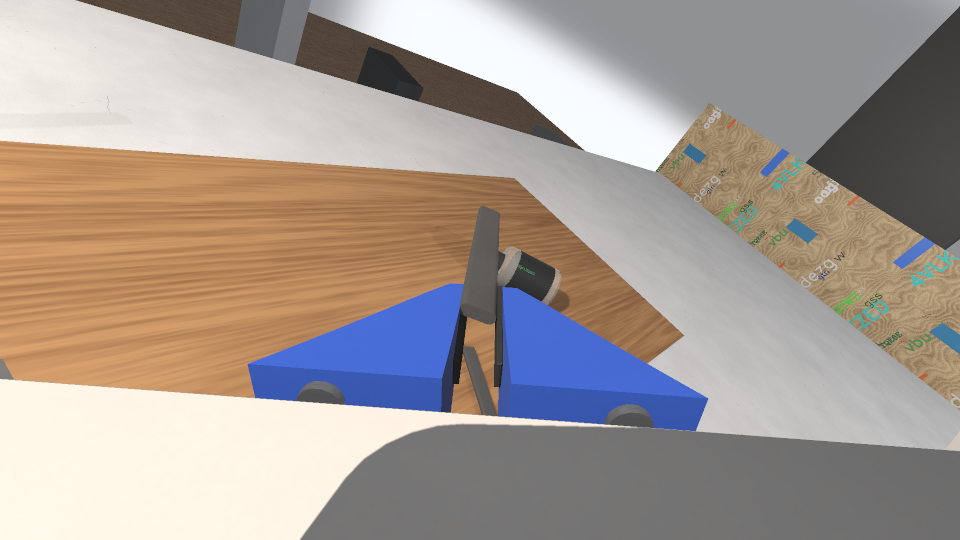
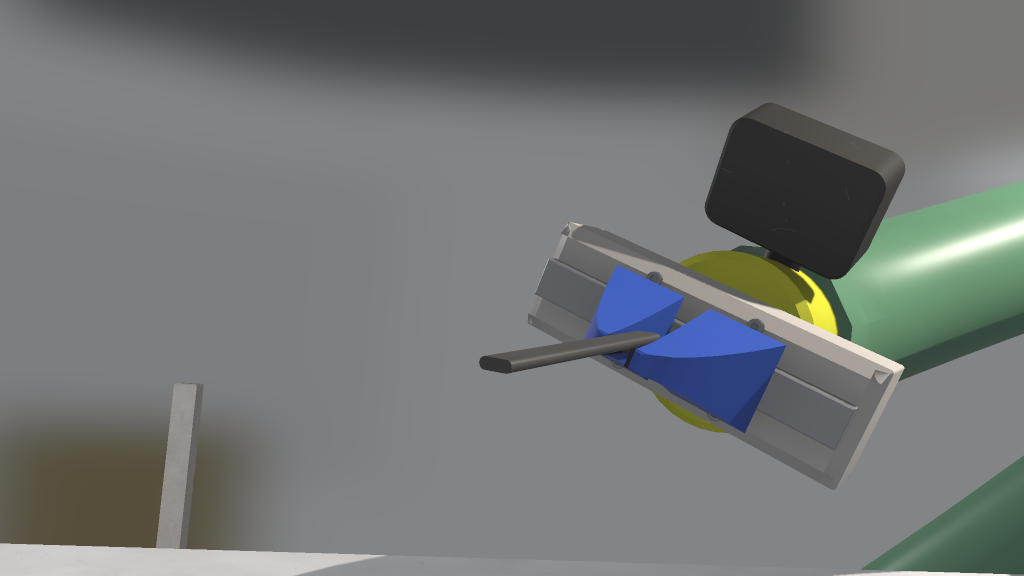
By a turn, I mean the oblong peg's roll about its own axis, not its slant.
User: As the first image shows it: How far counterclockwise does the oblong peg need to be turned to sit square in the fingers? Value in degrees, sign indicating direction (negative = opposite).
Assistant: 18.3
